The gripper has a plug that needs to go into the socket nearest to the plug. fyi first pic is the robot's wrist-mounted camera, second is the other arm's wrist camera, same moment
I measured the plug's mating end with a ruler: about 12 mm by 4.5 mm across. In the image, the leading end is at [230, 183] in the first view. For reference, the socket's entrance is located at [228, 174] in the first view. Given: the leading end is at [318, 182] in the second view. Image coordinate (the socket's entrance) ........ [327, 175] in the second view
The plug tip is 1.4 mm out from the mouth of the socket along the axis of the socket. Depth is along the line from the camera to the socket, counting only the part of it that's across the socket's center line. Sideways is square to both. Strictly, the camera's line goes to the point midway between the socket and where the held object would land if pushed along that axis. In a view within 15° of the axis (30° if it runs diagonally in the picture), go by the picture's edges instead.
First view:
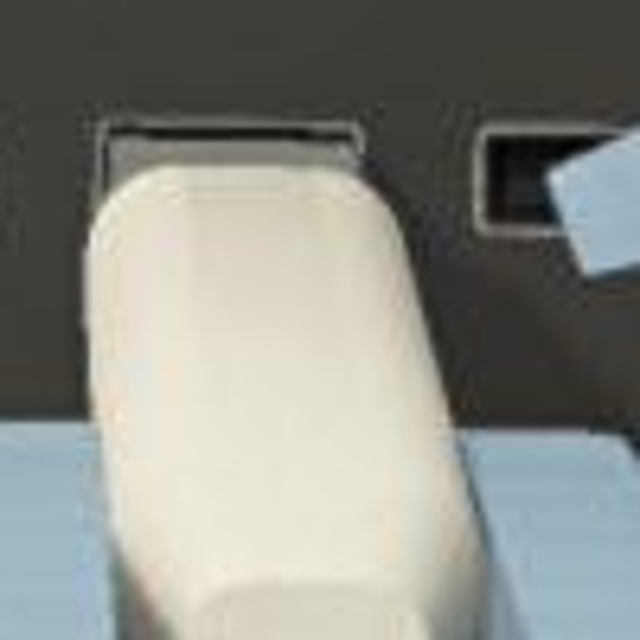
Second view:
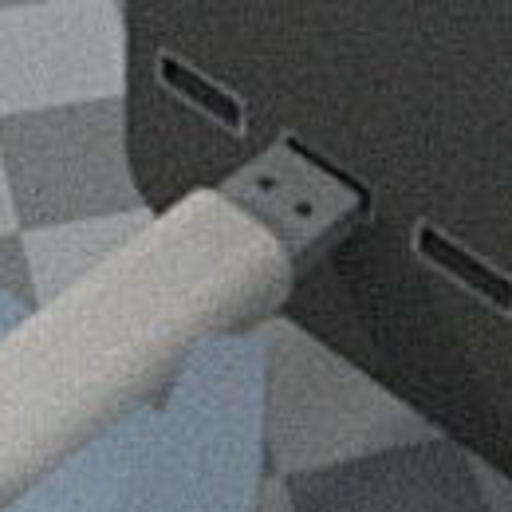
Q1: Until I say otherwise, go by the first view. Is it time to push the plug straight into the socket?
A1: Yes. It's lined up and straight, so guide it straight in.
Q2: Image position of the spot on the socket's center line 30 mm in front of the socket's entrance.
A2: [271, 405]
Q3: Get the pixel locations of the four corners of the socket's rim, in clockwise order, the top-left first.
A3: [104, 125], [355, 130], [352, 223], [102, 218]
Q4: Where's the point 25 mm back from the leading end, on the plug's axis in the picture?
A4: [260, 378]
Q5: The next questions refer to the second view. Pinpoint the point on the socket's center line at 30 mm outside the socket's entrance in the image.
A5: [130, 335]
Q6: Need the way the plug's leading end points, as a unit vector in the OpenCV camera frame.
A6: [0.66, -0.44, 0.60]
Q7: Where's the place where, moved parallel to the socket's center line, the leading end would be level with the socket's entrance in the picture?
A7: [327, 175]
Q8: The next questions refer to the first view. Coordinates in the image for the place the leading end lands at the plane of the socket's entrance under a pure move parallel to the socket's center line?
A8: [228, 174]
